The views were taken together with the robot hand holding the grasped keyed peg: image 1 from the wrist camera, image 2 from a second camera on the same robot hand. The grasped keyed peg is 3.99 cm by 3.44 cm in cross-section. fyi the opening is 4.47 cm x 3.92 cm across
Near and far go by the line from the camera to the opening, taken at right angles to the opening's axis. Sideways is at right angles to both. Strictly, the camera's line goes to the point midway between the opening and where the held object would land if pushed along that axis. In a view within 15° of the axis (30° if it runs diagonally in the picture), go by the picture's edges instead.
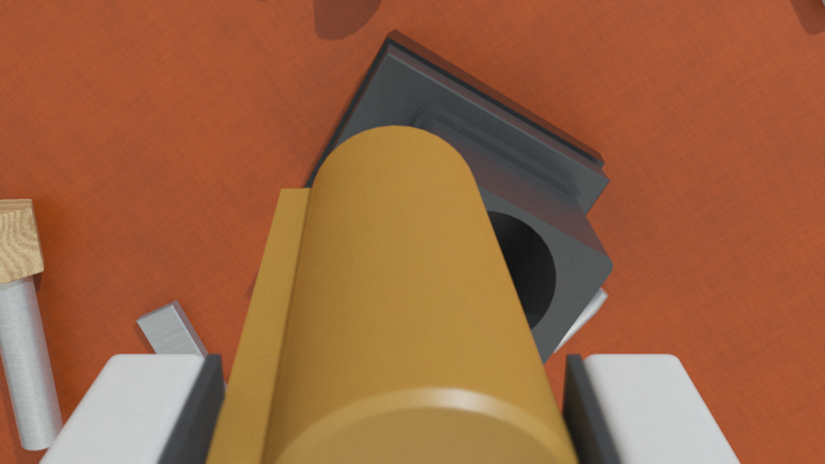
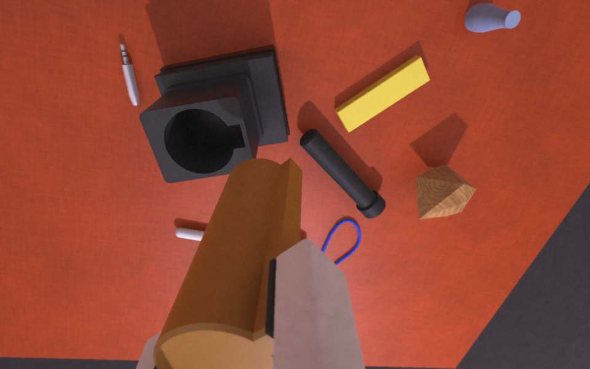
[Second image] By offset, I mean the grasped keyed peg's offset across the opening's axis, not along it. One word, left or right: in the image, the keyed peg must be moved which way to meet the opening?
left
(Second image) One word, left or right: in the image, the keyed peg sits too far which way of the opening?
right
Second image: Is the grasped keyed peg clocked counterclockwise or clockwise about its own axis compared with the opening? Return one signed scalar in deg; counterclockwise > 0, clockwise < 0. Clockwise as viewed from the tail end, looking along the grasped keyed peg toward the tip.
+29.9
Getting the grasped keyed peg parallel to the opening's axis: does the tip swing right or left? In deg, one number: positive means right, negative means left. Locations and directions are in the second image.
-3.0
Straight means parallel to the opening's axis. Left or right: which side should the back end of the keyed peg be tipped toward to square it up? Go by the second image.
Right
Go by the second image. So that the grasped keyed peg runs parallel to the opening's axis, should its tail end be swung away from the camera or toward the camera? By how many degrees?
toward, 1.9°
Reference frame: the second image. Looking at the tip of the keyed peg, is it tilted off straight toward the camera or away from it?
Toward
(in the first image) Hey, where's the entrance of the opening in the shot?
(479, 282)
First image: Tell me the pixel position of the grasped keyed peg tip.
(394, 205)
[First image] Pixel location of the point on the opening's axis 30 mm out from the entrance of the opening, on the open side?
(490, 339)
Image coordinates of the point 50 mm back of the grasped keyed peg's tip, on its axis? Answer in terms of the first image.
(405, 326)
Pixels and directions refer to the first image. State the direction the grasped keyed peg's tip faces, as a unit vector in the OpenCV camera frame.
[-0.05, -0.39, 0.92]
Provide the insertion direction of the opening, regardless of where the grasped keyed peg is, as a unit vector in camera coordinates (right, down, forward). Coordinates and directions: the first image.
[0.00, -0.37, 0.93]
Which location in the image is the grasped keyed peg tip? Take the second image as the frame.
(261, 188)
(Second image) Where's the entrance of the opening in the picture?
(199, 142)
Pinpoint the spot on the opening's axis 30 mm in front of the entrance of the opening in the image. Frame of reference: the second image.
(185, 166)
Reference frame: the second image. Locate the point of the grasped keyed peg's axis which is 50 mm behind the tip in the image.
(244, 256)
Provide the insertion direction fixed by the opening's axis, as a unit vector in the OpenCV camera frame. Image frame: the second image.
[-0.02, -0.50, 0.87]
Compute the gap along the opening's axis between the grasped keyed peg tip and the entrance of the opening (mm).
31 mm
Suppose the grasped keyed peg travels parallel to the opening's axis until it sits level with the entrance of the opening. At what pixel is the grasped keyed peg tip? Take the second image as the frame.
(264, 161)
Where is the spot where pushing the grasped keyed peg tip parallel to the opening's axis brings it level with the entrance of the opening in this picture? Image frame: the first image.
(397, 161)
